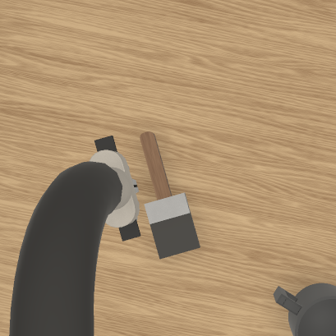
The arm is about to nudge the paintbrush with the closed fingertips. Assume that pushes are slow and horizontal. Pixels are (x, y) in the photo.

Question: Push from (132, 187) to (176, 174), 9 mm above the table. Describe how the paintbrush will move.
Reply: It slides, and turns clockwise by about 30° (seen from above).

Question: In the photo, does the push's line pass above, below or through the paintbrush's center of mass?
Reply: Above it

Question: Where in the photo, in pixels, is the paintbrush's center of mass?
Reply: (166, 204)
